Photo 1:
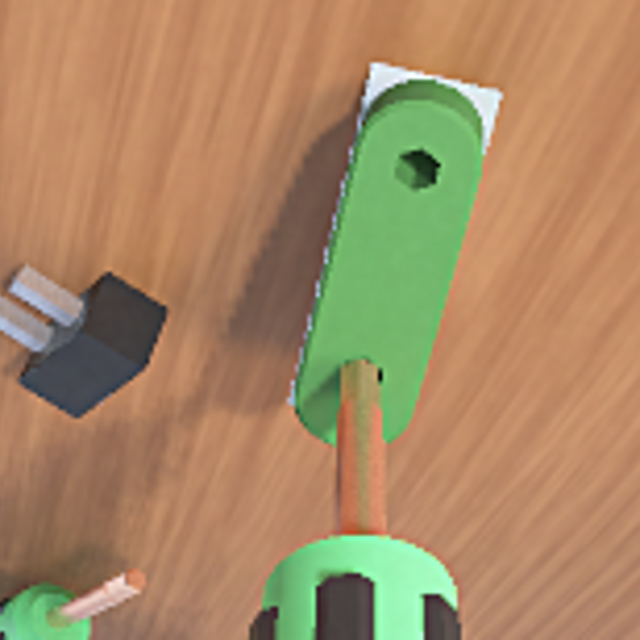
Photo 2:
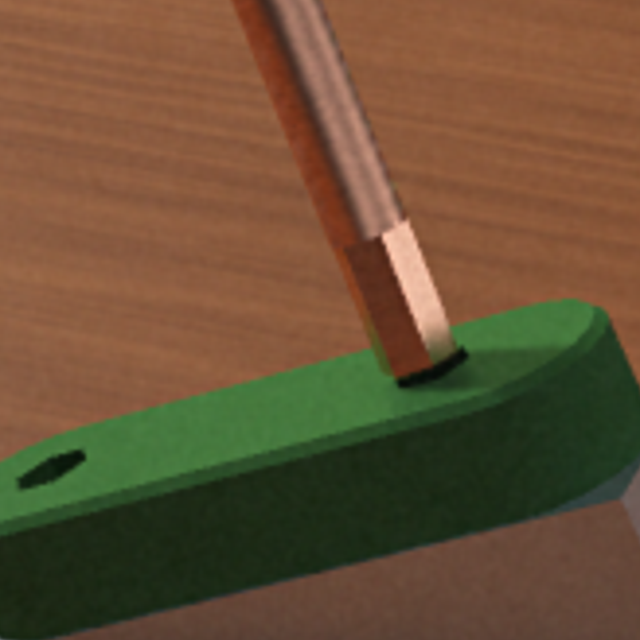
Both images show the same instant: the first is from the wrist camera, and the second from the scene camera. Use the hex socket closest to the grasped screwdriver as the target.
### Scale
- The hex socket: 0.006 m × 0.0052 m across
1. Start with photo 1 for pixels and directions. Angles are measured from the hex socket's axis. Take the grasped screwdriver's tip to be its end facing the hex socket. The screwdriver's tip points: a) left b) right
a
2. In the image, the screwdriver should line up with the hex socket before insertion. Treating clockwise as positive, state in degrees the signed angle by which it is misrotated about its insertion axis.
-13°
